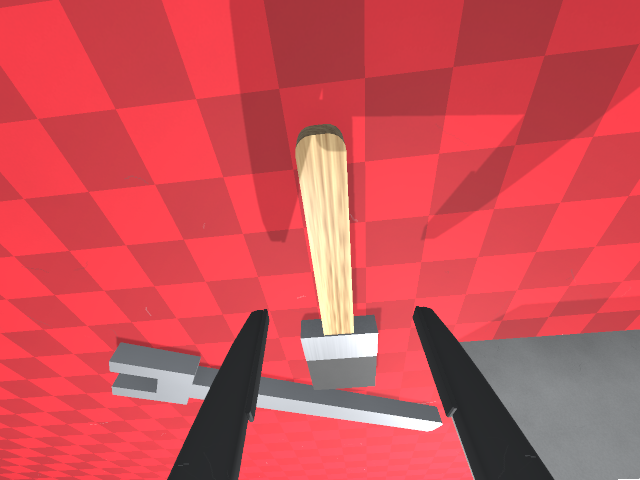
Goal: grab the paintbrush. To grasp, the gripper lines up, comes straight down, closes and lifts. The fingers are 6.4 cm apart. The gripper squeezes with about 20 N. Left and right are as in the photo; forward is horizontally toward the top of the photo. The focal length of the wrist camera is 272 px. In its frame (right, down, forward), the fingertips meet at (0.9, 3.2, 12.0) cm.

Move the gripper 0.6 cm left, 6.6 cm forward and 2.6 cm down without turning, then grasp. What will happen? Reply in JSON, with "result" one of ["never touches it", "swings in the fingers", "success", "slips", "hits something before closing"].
{"result": "success"}

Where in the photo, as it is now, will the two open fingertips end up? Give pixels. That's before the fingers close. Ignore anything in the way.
(241, 143) and (415, 140)

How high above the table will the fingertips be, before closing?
0.6 cm

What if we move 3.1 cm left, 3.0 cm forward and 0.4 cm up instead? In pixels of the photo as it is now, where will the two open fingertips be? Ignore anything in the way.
(171, 272) and (348, 268)

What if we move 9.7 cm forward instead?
(218, 41) and (504, 38)

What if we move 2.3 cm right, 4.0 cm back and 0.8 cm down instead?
(320, 346) and (436, 343)

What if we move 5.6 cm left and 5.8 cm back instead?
(181, 380) and (294, 377)
